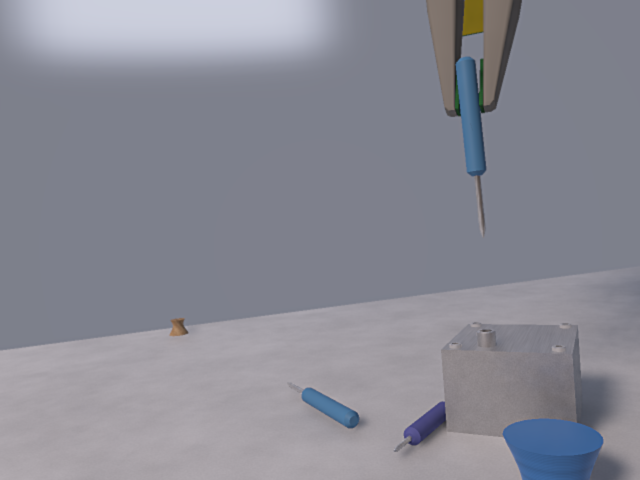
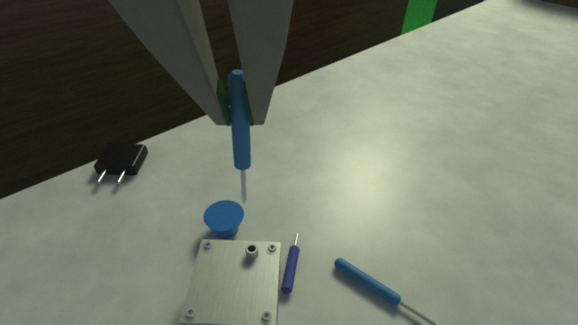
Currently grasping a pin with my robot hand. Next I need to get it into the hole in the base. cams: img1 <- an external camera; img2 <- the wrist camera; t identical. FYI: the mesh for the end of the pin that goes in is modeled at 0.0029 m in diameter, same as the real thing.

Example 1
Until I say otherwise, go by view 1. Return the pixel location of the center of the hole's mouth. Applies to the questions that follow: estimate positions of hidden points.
(485, 330)

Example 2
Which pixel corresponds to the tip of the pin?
(483, 237)

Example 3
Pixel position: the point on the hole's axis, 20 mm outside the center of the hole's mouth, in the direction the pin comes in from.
(482, 287)

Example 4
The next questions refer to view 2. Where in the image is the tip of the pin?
(244, 203)

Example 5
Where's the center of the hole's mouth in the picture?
(251, 248)

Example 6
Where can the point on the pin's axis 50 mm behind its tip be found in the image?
(241, 134)

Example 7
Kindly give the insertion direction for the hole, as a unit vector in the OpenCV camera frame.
[-0.02, 0.75, 0.66]

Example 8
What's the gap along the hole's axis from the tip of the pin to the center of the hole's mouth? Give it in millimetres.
43.1 mm

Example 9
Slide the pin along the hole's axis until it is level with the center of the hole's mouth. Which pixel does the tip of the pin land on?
(248, 247)

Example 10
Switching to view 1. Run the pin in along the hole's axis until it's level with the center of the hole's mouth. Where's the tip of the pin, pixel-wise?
(490, 330)

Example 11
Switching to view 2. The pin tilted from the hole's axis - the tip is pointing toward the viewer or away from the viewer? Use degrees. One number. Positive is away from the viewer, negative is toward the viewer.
1

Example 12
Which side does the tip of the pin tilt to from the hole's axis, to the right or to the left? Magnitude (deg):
Left, 2 degrees

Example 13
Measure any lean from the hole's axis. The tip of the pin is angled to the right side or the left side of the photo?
It is angled to the left side.

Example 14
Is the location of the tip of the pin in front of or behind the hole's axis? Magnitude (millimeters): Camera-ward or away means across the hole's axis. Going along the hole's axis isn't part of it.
Behind, 0.8 mm

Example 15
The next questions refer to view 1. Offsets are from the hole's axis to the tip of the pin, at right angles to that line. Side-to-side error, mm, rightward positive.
1.9 mm

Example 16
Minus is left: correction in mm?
-1.9 mm
